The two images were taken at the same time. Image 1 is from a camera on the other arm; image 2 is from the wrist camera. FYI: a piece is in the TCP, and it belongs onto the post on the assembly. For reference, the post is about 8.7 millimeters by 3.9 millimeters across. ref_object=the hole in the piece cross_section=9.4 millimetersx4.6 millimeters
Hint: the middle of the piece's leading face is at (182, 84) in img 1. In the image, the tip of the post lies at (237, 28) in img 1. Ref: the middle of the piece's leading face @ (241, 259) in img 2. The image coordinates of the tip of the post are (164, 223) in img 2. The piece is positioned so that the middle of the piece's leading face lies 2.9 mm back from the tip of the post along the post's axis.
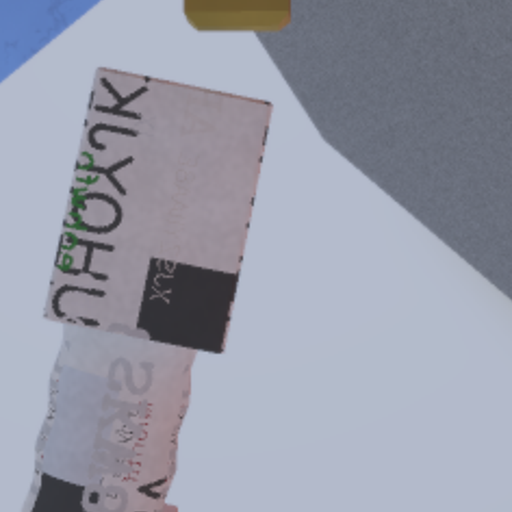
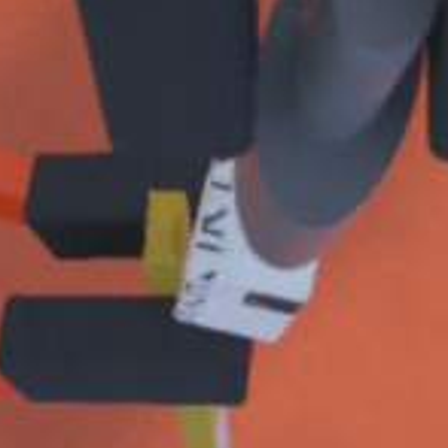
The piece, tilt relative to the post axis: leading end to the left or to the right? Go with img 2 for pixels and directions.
Left

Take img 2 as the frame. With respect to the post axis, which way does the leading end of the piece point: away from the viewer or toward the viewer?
Away

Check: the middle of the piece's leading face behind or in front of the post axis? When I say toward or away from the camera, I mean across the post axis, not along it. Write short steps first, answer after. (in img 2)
Img 2: leading end at (241, 259), post at (164, 223)
Img 1: leading end at (182, 84), post at (237, 28)
Let g be the gap along the axis, d the offset away from img 2's camera, and s the offset to the right in img 2
s ≈ 7.5 mm
In img 2 it looks -5.2 mm out along the axis: 0.45 g + 0.89 d - 0.04 s = -5.2
In img 1 it looks 5.0 mm out along the axis: 0.97 g - 0.06 d + 0.23 s = 5.0
Solving: g = 2.9 mm, d = -7.0 mm
So: In front

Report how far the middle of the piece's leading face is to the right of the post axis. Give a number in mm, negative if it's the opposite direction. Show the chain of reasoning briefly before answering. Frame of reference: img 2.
Leading end at (241, 259), post at (164, 223)
Gap along the axis ≈ 2.9 mm
Pushed straight on, it lands at (242, 271)
Its miss has a component of 70.6 px to the right
Scale that way ≈ 9.45 px/mm
Offset = 70.6 / 9.45 = 7.5 mm
So: 7.5

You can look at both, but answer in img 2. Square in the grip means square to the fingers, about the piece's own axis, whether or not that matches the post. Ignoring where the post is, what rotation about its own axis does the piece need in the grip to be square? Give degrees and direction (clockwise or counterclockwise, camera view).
11° counterclockwise

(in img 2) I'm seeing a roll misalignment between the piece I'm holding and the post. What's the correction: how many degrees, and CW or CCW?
10° CCW

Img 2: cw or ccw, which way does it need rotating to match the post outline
ccw
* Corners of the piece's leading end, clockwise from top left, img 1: (96, 65), (275, 102), (260, 100), (99, 67)
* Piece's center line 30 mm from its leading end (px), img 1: (113, 420)
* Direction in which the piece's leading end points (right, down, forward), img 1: [0.20, -0.98, 0.09]
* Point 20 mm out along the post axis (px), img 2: (146, 130)
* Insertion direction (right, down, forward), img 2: [0.03, 0.48, 0.88]
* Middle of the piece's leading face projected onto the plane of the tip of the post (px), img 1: (183, 52)
